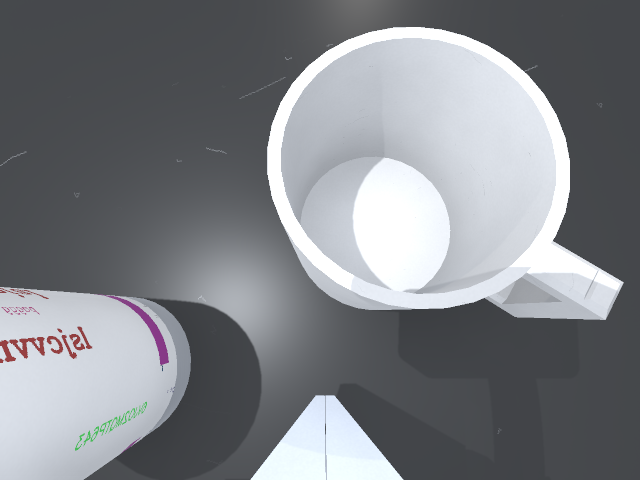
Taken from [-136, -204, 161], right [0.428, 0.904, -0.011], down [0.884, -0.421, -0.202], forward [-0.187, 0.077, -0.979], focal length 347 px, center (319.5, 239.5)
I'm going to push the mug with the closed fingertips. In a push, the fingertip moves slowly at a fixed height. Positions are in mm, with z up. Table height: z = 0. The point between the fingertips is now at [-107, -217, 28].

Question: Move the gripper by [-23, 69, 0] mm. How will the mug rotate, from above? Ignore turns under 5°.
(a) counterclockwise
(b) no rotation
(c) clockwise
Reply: a

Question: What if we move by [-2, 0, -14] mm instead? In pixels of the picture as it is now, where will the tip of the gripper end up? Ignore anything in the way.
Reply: [322, 387]

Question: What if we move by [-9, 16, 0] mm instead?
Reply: [353, 358]
